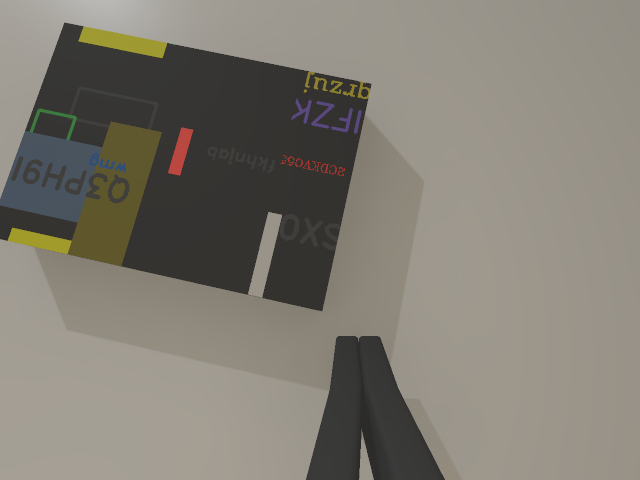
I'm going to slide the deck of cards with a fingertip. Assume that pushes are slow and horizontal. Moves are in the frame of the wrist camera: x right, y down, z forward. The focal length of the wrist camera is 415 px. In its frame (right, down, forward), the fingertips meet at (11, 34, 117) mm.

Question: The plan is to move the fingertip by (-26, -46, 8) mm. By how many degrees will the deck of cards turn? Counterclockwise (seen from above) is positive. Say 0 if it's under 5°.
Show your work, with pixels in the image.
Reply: The push goes from (357, 359) to (268, 199).
In the image, it goes mostly up.
The center of mass is at (195, 168).
The push's line passes right of the center of mass.
Pushing up, right of the center of mass, turns it counterclockwise.
Answer: 12

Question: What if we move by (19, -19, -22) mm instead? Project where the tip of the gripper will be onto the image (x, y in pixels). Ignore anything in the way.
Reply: (450, 306)
